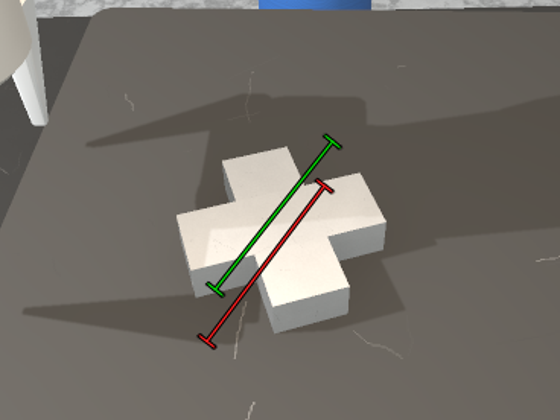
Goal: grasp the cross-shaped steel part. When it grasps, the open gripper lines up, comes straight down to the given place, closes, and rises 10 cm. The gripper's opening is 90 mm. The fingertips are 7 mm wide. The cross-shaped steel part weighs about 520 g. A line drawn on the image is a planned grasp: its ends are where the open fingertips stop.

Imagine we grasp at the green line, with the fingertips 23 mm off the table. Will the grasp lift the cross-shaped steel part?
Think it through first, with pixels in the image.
Open fingertips: [215, 289] and [332, 141]
Way in: clear.
Between the pads: nothing. They close 6 mm short of it.
Answer: No.
